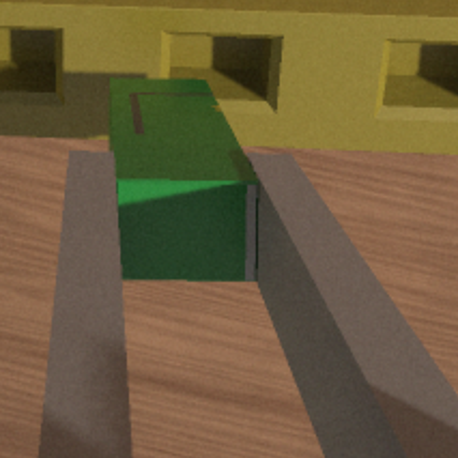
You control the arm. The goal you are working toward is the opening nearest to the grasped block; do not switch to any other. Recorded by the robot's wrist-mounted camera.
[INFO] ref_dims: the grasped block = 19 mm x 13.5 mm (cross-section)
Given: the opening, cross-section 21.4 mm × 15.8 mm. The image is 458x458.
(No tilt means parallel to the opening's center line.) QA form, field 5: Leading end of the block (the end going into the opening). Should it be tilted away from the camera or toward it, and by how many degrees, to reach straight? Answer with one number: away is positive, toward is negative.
-20°

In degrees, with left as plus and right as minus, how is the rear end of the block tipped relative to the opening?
-5°

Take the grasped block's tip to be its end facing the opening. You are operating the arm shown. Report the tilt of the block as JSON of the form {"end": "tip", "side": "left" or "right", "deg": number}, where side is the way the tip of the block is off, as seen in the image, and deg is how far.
{"end": "tip", "side": "left", "deg": 5}

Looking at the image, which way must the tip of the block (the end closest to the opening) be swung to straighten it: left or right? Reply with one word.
right

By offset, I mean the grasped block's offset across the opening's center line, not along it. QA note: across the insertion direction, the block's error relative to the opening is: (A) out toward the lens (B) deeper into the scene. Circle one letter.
A

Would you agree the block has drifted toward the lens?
Yes

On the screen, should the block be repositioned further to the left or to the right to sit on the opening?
It should be repositioned further to the right.

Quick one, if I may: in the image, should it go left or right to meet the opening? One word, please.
right

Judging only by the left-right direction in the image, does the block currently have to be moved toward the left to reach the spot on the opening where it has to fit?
No
